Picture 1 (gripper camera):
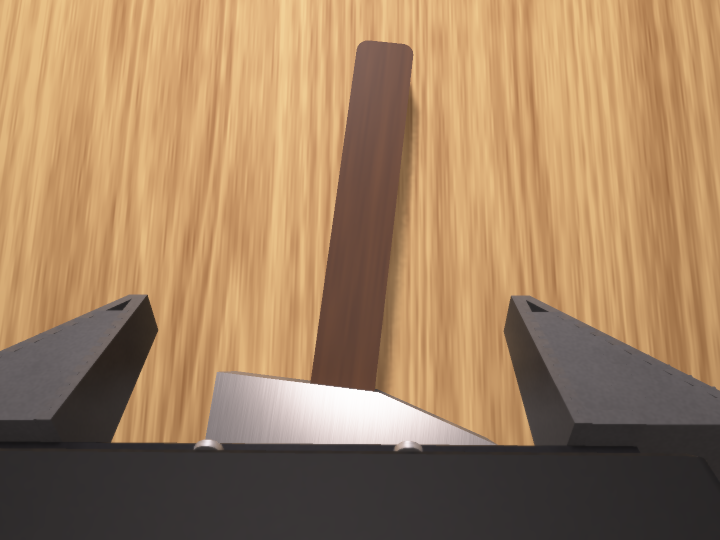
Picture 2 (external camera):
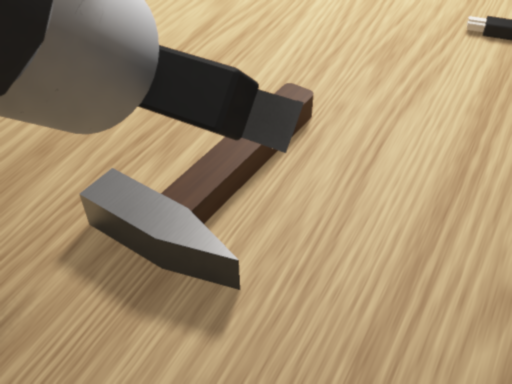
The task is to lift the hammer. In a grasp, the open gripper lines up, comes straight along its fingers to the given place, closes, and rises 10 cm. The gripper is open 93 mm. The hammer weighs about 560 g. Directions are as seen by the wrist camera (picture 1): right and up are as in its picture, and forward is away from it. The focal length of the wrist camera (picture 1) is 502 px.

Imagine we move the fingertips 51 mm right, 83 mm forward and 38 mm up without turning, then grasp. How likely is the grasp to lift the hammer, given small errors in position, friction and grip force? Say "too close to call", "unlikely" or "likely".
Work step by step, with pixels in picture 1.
Open fingertips: [351, 207] and [569, 207]
Their height above the table: 13 mm
Way in: a finger hits the hammer at [342, 238].
Answer: unlikely

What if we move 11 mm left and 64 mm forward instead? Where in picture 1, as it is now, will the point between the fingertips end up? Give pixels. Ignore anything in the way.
[310, 299]

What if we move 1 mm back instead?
[328, 313]

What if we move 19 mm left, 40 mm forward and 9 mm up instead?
[279, 276]

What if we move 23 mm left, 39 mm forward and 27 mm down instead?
[269, 382]
